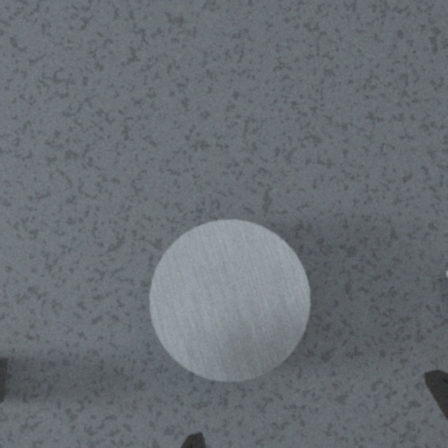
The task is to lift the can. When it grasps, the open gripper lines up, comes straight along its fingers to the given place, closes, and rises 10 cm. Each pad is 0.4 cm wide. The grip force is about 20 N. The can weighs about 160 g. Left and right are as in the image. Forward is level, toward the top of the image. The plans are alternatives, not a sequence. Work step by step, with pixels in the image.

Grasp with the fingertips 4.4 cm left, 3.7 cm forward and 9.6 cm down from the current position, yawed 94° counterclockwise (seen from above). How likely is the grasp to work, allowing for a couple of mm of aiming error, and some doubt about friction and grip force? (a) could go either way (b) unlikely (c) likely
Open fingertips: [171, 216] and [217, 353]
Their height above the table: 5.1 cm
Way in: clear.
Between the pads: nothing. They close 1.8 cm short of it.
Answer: b

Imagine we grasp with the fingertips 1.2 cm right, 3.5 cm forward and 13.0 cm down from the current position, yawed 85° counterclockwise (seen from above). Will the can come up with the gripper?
Open fingertips: [285, 224] and [307, 352]
Their height above the table: 1.7 cm
Way in: clear.
The fingers overlap it by 1.3 cm from their tips.
They only catch its edge, so the first finger pushes it aside.
Answer: No
